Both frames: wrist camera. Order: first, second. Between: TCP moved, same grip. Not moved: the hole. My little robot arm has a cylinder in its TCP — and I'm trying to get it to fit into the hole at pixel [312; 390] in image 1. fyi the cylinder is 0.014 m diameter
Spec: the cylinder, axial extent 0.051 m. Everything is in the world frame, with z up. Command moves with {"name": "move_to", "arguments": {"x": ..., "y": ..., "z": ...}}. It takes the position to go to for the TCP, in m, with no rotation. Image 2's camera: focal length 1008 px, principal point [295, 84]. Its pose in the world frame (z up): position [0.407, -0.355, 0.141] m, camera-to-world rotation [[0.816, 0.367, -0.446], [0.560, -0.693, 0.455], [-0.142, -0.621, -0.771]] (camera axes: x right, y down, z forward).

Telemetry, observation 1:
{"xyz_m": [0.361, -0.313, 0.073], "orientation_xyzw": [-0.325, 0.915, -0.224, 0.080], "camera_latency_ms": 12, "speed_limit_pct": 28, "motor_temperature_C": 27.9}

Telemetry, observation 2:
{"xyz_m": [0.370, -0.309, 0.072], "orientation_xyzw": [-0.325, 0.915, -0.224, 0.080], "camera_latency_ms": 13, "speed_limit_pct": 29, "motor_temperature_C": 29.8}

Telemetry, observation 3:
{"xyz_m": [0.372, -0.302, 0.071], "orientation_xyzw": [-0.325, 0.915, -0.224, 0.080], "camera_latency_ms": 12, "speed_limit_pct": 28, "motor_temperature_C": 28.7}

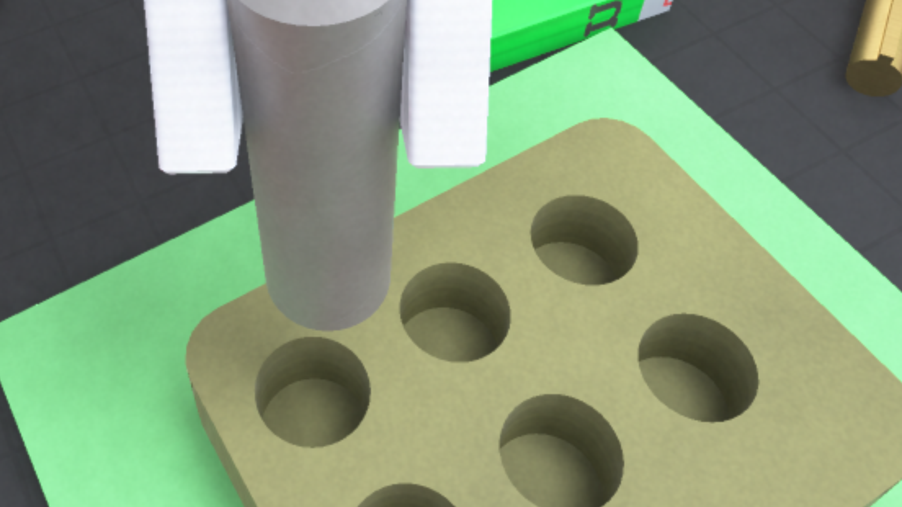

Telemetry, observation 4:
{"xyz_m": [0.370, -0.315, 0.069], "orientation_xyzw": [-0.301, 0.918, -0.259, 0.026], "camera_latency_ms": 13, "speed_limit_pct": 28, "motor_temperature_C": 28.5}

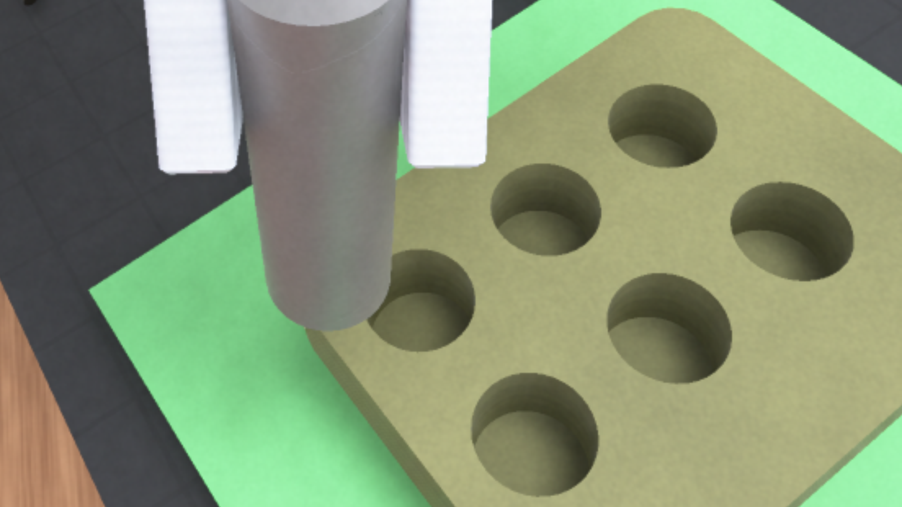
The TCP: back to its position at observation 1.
{"name": "move_to", "arguments": {"x": 0.361, "y": -0.313, "z": 0.073}}
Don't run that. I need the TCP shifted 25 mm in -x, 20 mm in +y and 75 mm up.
{"name": "move_to", "arguments": {"x": 0.345, "y": -0.295, "z": 0.144}}
